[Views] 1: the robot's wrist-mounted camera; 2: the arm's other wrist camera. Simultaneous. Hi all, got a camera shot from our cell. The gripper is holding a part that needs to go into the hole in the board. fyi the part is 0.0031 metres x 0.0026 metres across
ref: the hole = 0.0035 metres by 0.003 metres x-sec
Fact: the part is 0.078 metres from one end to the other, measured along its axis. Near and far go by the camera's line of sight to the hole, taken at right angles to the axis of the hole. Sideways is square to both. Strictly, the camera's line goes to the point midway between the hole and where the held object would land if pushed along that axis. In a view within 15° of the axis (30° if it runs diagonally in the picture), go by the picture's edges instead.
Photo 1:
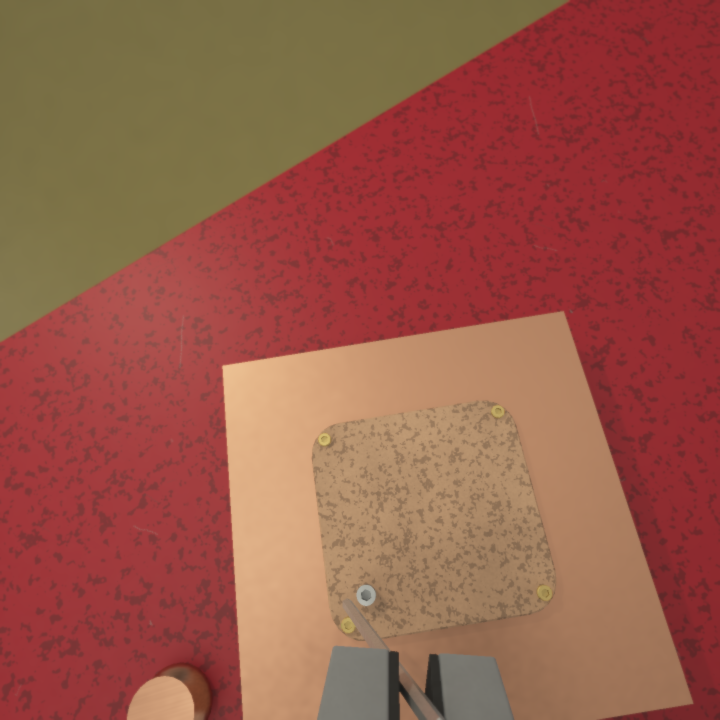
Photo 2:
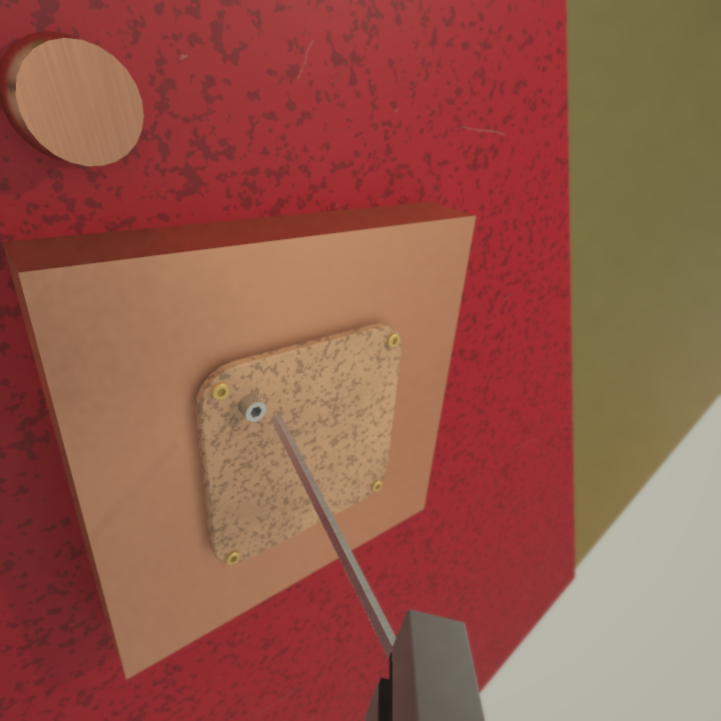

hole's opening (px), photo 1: (366, 595)
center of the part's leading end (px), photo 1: (346, 603)
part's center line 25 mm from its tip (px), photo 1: (364, 627)
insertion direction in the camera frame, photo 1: [0.05, 0.35, 0.94]
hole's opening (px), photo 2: (256, 412)
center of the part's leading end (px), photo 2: (276, 418)
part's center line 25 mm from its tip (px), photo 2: (317, 500)
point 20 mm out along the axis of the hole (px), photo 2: (295, 452)
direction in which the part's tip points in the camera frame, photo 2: [-0.46, -0.63, 0.63]
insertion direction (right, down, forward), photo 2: [-0.61, -0.42, 0.67]
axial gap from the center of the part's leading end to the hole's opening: 12 mm
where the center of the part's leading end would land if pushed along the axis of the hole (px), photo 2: (253, 396)
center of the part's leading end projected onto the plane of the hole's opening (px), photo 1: (349, 599)

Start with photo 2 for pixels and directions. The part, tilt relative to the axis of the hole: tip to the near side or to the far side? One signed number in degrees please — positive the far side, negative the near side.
-6

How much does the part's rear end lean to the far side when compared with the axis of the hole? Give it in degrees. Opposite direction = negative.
6

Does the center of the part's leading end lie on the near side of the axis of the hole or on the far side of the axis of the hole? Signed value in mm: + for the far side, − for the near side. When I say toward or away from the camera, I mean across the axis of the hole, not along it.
-5

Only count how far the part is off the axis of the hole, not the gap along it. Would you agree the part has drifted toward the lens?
Yes

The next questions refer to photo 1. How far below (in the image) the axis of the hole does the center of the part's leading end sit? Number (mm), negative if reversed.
1

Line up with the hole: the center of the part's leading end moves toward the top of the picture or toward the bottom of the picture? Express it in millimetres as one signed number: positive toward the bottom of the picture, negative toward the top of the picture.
-1
